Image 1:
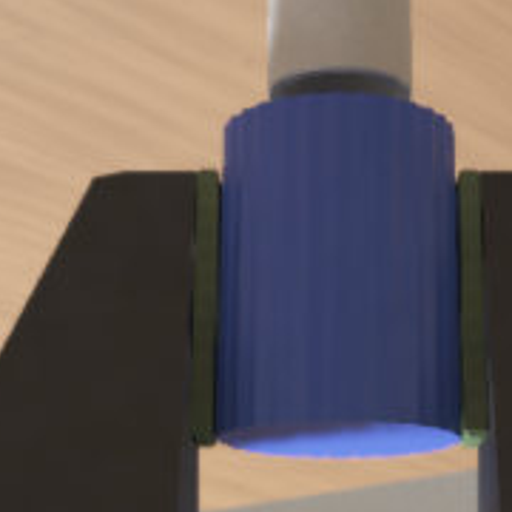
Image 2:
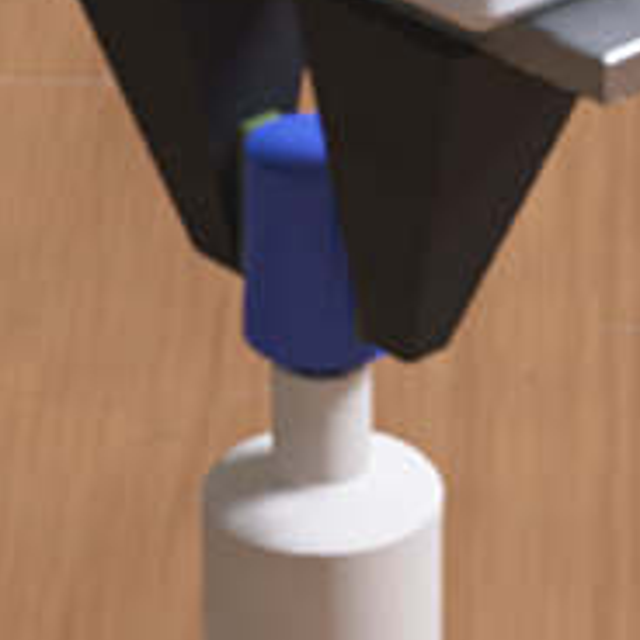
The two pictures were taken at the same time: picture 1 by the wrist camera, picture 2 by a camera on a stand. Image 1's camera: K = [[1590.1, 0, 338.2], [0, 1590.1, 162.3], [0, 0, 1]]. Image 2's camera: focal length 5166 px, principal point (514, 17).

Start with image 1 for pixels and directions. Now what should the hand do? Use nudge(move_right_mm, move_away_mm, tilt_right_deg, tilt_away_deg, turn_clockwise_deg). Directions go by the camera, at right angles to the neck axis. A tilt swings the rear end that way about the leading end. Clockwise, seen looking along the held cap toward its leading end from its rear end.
nudge(0.1, 0.0, 0, -2, 0)
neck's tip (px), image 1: (339, 97)
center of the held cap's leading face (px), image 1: (338, 133)
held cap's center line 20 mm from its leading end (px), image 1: (338, 382)
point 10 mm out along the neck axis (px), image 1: (339, 215)
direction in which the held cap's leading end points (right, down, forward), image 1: [0.00, -0.95, 0.32]
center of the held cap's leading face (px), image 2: (320, 332)
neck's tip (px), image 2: (320, 355)
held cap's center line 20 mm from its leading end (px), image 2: (323, 181)
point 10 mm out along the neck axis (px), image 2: (319, 281)
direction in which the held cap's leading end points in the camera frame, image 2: [-0.03, 0.91, 0.42]
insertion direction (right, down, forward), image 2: [-0.01, 0.90, 0.44]
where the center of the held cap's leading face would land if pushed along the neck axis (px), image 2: (320, 355)
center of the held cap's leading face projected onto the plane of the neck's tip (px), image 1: (338, 97)
